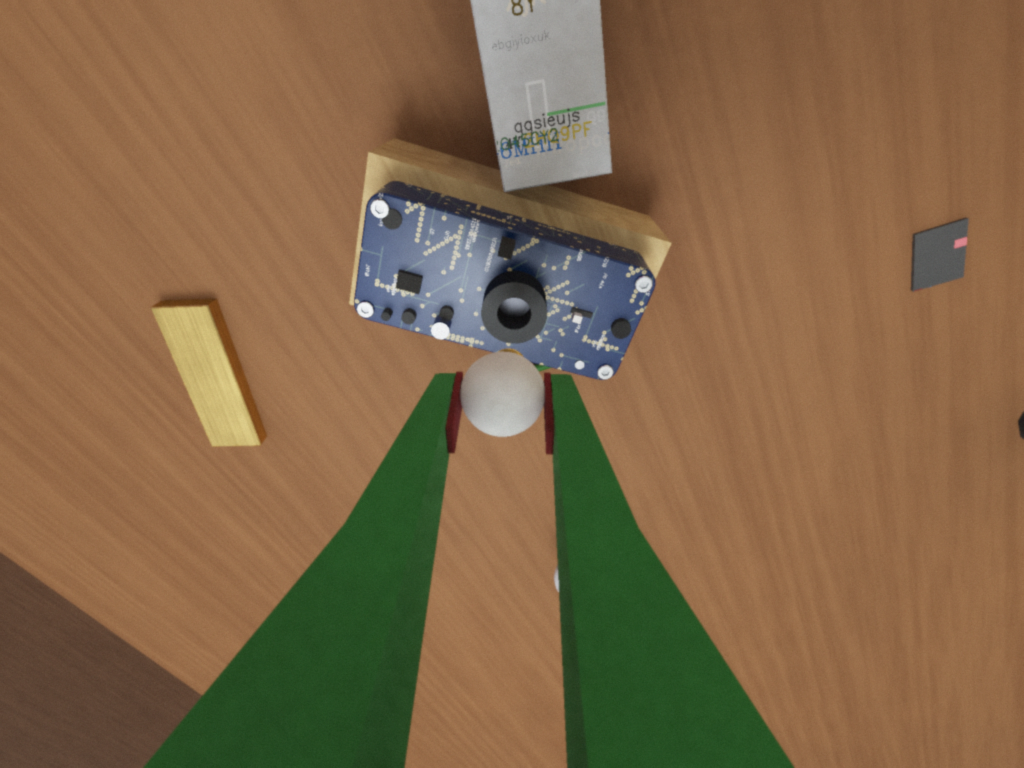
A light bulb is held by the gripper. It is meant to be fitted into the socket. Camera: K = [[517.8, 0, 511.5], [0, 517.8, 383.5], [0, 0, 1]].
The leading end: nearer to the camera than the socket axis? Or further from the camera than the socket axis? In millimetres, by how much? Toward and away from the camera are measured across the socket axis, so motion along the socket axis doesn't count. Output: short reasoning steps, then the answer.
Leading end at [508, 364], socket at [514, 314]
Gap along the axis ≈ 33.8 mm
Pushed straight in, it lands at [511, 321]
Its miss has a component of 7.6 px further from the camera
Scale that way ≈ 2.42 px/mm
Offset = 7.6 / 2.42 = 3.1 mm
Answer: Further, 3.1 mm

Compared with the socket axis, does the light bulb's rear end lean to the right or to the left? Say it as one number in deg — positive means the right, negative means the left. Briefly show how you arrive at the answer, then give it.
Leading end at [508, 364]
30 mm back along its center line: [501, 399]
If it were straight, that would be at [505, 418]
The difference has a component of 4.8 px to the left
At about 3.65 px/mm, that's 4.8 / 3.65 = 1.3 mm
Its rear end leans asin(1.3 / 30) = 2° that way, so its leading end points to the right
Answer: -2

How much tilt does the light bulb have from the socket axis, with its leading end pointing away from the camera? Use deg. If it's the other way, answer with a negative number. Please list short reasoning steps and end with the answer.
If it were straight, the light bulb would be seen about 29° from end-on
It's seen about 18° from end-on
Its rear end leans 29 - 18 = 11° nearer to the camera, so its leading end points further from the camera
Answer: +11

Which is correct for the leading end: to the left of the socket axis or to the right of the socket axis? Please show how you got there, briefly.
Leading end at [508, 364], socket at [514, 314]
Gap along the axis ≈ 33.8 mm
Pushed straight in, it lands at [511, 321]
Its miss has a component of 2.7 px to the left
Scale that way ≈ 2.63 px/mm
Offset = 2.7 / 2.63 = 1.0 mm
Answer: Left

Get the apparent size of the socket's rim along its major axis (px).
34 px

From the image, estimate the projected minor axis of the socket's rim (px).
32 px

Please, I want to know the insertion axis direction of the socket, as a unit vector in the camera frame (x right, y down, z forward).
[0.02, -0.52, 0.85]

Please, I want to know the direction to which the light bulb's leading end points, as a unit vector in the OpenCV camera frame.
[0.06, -0.34, 0.94]

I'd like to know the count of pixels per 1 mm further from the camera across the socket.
2.4
